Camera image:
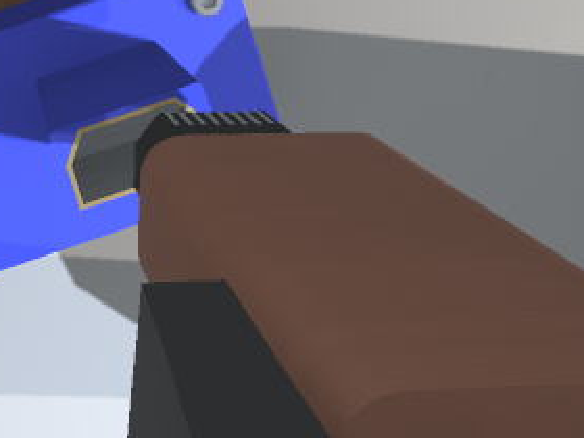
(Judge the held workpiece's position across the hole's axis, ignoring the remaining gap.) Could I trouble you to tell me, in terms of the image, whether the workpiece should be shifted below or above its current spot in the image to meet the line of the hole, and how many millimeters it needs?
Below, 3.7 mm
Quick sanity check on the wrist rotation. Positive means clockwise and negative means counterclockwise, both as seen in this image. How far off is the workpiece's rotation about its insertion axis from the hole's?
19°
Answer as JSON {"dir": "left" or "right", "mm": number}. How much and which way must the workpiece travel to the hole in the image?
{"dir": "left", "mm": 5.7}
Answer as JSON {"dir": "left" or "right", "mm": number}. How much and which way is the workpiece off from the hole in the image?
{"dir": "right", "mm": 5.7}
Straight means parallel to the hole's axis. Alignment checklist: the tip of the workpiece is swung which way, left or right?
left
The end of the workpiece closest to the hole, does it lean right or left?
It leans left.
